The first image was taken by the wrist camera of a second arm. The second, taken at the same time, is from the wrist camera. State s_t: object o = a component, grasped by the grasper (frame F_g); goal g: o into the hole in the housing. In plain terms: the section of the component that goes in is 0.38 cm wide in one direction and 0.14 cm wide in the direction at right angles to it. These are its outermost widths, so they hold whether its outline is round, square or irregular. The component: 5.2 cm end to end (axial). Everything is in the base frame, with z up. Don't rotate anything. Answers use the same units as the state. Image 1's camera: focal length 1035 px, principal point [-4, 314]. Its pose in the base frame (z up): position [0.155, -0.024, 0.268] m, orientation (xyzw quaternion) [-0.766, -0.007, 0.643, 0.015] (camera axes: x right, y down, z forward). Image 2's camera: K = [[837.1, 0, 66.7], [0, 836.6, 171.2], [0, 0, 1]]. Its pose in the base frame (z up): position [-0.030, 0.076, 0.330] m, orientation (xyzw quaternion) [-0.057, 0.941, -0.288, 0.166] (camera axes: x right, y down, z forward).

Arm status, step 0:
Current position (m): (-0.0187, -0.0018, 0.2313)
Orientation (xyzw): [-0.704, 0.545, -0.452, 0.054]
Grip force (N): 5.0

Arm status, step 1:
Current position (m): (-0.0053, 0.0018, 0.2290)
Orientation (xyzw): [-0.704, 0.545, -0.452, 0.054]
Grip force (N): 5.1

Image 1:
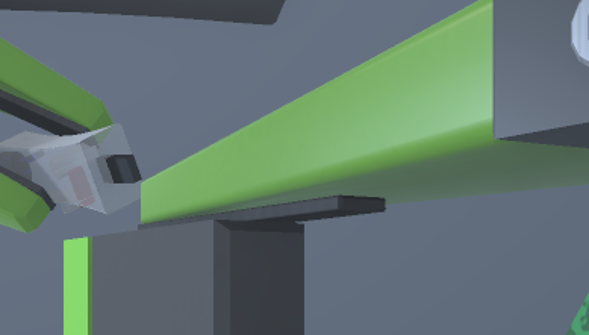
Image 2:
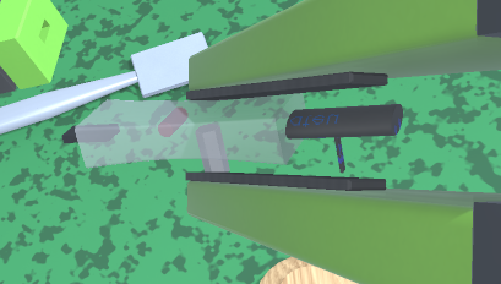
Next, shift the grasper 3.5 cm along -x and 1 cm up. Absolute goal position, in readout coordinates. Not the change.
(-0.0403, 0.0018, 0.2390)
